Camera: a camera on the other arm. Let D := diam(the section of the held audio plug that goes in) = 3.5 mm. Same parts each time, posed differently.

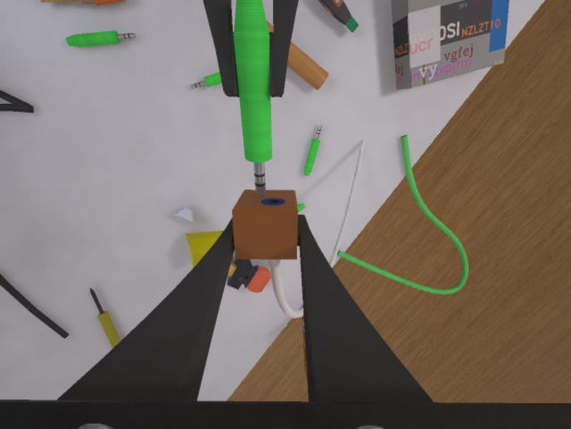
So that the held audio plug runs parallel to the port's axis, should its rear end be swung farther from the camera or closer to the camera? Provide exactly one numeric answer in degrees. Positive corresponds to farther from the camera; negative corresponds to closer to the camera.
16

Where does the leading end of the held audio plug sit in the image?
[260, 194]

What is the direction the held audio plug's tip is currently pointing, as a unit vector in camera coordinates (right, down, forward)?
[-0.01, 0.81, 0.59]

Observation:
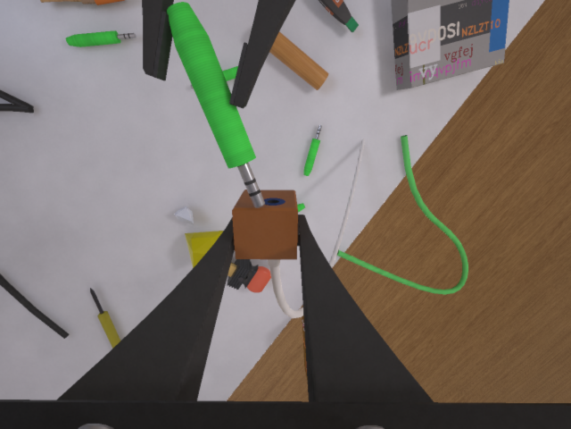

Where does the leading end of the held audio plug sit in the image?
[260, 206]

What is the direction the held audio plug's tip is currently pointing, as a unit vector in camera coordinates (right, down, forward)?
[0.33, 0.88, 0.34]

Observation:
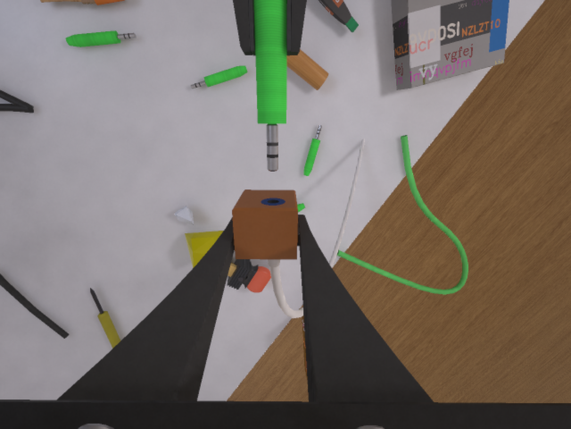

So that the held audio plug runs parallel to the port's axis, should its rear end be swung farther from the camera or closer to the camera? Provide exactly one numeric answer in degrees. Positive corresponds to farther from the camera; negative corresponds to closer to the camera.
0

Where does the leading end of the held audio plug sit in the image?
[272, 170]

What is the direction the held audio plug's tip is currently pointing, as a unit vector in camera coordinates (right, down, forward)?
[0.00, 0.94, 0.35]

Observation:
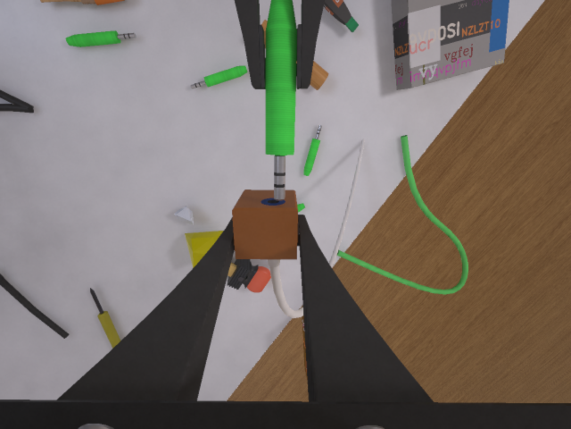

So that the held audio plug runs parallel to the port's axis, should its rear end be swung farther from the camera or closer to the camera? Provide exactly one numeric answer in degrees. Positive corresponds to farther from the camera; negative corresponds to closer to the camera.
-4

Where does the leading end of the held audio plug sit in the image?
[279, 199]

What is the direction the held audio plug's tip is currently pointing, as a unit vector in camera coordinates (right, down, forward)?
[-0.02, 0.96, 0.29]
